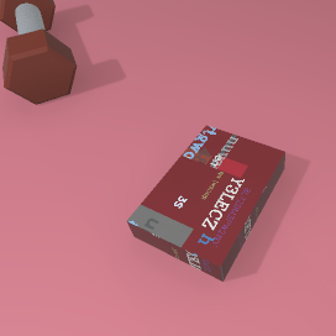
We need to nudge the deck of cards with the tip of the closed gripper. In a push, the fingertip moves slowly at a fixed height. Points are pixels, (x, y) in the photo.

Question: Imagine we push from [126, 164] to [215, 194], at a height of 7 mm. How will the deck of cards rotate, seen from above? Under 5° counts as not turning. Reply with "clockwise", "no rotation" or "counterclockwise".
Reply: no rotation
